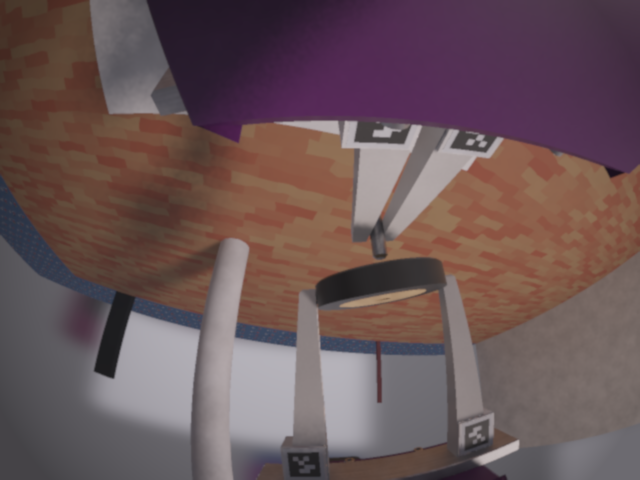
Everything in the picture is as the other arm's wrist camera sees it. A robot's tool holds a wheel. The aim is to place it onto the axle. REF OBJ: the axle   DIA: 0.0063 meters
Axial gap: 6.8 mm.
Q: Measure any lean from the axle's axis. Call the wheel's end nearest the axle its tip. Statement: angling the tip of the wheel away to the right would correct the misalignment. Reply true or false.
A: true
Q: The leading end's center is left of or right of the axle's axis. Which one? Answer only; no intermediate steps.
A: left
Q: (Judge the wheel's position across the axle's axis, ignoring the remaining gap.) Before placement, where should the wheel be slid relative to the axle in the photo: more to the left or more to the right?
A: It should be slid more to the right.
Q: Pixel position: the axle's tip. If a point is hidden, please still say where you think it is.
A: (380, 258)
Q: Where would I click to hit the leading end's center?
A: (378, 276)
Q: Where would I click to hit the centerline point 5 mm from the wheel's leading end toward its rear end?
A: (381, 288)
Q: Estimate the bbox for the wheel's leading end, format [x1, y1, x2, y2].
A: [315, 256, 441, 289]
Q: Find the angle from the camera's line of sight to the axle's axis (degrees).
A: 76°
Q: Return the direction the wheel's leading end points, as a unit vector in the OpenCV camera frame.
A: [-0.12, -0.93, 0.34]
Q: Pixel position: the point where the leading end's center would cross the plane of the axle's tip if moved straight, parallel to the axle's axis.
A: (376, 260)
